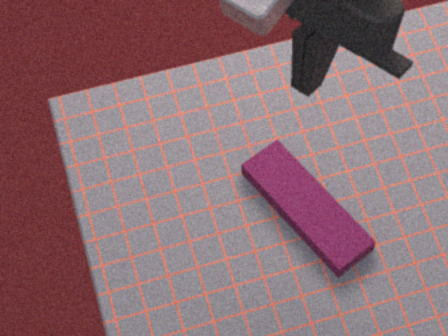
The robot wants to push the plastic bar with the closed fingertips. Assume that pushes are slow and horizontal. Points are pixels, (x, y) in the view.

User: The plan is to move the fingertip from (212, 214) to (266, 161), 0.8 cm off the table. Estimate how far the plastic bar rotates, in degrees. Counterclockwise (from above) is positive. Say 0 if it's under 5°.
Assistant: -26
